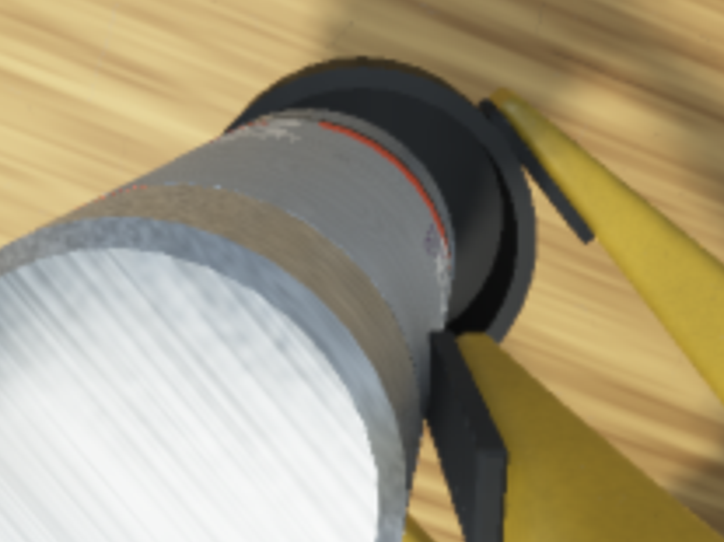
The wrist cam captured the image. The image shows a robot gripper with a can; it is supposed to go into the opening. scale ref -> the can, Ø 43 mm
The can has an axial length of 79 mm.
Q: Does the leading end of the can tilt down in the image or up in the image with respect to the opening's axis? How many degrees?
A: 0.3° down
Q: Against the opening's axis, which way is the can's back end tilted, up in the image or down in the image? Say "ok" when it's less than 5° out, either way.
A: ok
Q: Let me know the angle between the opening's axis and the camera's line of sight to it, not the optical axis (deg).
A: 14.1
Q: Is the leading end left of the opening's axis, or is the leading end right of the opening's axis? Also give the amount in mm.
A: 7.2 mm left
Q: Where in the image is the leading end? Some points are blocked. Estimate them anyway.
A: [312, 250]
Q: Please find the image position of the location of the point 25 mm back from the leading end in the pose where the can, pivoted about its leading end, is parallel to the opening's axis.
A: [304, 298]
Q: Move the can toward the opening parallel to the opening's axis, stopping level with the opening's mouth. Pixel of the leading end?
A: [313, 242]
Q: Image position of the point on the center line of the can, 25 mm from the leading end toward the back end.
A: [277, 296]
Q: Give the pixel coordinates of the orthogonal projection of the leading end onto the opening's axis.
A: [359, 254]
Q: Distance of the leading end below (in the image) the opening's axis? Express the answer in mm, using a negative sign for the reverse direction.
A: -0.6
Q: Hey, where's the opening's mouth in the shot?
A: [359, 246]
